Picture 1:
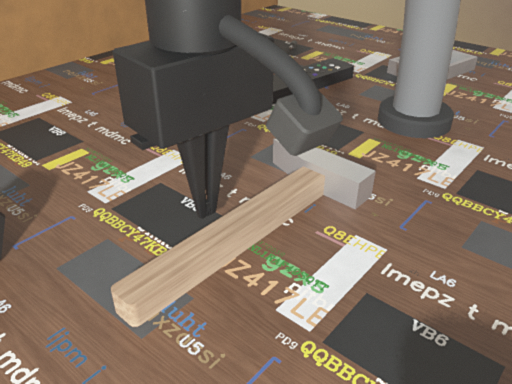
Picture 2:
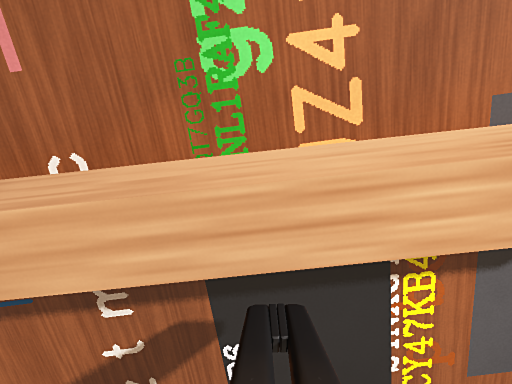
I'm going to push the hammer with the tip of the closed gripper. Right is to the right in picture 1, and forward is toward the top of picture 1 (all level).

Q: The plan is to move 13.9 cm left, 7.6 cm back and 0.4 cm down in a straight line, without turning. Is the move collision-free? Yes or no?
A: Yes
